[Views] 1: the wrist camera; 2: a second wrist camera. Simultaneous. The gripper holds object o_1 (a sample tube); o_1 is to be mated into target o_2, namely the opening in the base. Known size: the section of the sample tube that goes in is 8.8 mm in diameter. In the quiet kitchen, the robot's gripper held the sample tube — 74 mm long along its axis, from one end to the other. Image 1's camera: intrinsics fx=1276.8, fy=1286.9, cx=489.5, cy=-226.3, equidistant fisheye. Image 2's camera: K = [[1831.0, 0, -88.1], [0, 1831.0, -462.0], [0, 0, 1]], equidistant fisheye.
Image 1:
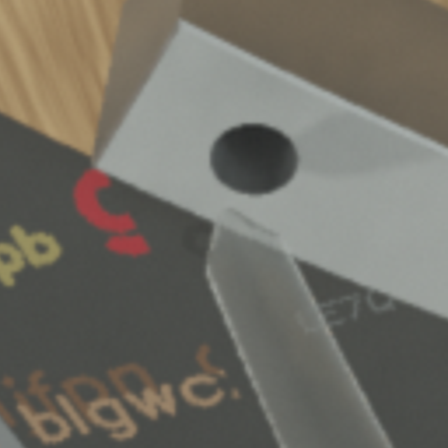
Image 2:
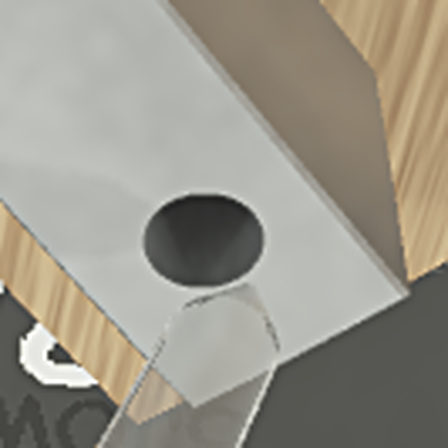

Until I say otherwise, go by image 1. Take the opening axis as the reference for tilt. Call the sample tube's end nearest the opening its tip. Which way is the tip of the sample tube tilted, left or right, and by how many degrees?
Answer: Left, 17 degrees

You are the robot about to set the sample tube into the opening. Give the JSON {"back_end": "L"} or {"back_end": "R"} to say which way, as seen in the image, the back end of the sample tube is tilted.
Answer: {"back_end": "R"}

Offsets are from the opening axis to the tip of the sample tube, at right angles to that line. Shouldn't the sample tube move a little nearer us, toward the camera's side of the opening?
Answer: Yes

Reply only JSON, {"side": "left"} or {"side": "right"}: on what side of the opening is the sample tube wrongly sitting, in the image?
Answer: {"side": "left"}
